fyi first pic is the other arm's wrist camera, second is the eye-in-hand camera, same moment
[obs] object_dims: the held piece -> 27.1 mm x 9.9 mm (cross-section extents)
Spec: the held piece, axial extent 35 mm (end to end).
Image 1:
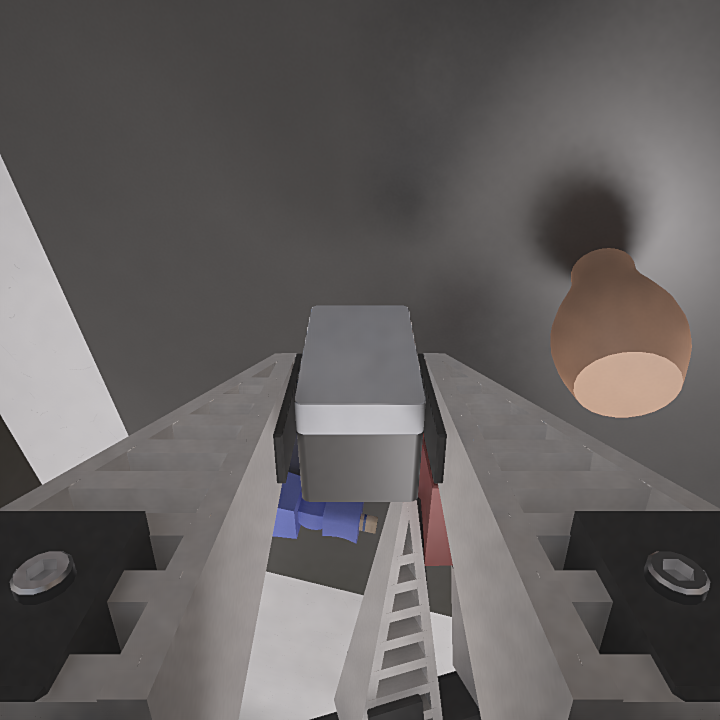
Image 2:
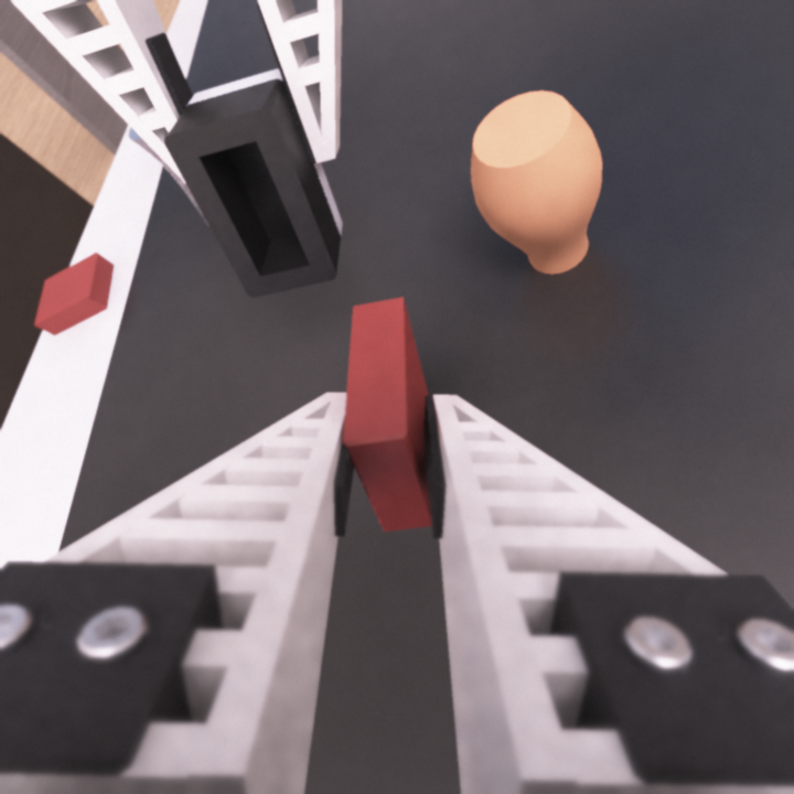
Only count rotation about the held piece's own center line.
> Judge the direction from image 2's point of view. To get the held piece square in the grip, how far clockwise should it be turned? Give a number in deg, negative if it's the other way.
13
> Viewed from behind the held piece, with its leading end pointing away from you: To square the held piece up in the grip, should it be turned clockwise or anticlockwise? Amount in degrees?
13° clockwise
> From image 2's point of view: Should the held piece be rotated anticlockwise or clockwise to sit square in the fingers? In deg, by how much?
13° clockwise
